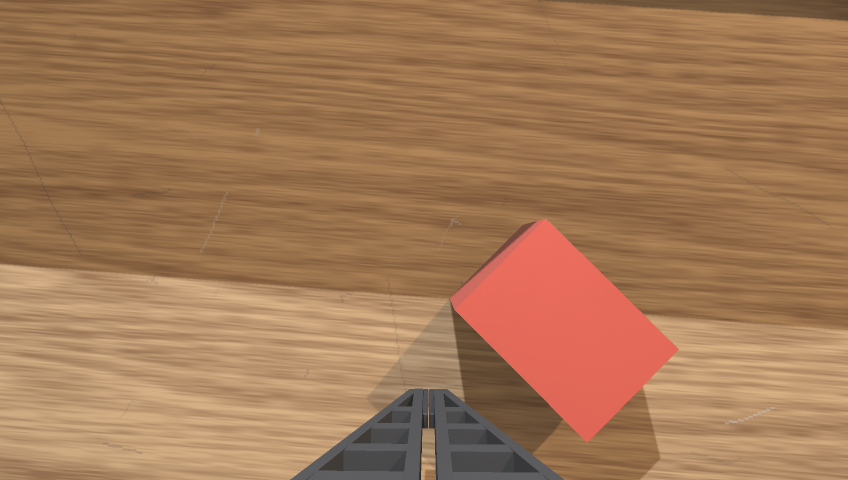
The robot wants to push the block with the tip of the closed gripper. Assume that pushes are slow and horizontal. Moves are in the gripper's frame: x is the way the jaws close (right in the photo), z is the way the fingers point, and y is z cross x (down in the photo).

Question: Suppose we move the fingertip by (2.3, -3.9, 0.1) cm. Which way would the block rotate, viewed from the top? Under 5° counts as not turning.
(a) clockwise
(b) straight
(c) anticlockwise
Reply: a

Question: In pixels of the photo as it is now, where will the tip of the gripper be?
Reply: (502, 271)

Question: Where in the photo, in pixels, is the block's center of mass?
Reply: (551, 320)

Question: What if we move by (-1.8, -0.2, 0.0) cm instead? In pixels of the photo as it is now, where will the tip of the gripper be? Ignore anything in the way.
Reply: (372, 389)

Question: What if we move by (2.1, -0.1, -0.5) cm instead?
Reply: (497, 400)

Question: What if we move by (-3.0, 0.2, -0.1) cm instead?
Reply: (331, 403)

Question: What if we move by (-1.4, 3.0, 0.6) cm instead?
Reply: (385, 478)
